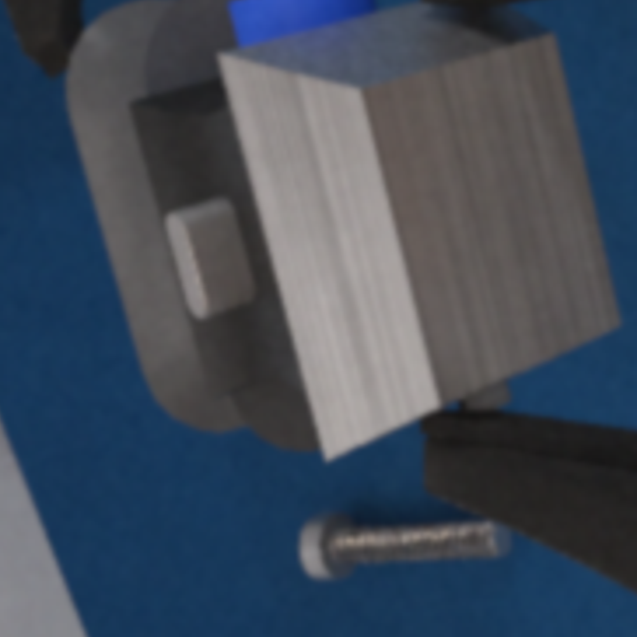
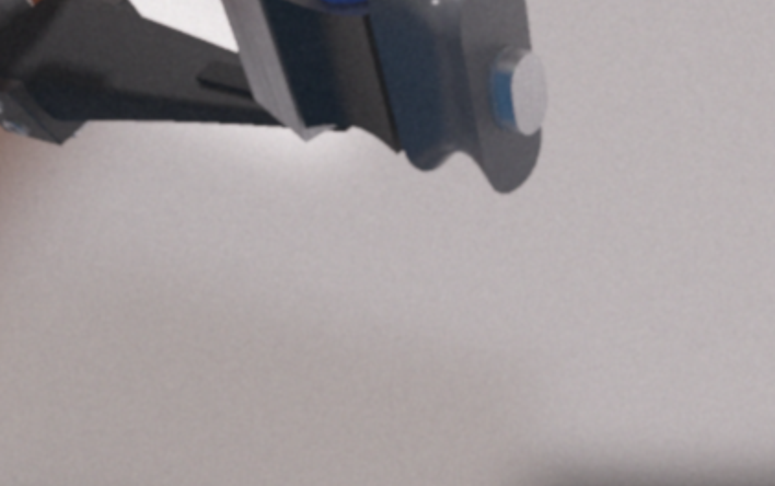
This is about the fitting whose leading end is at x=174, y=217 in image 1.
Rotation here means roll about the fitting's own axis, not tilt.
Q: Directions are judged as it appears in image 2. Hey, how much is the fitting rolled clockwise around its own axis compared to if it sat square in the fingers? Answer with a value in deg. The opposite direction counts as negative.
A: 17
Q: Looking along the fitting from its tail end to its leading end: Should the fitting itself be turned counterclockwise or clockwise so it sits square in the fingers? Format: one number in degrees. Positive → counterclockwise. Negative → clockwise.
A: -17
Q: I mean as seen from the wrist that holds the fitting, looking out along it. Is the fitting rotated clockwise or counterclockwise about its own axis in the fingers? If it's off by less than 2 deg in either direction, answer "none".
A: counterclockwise
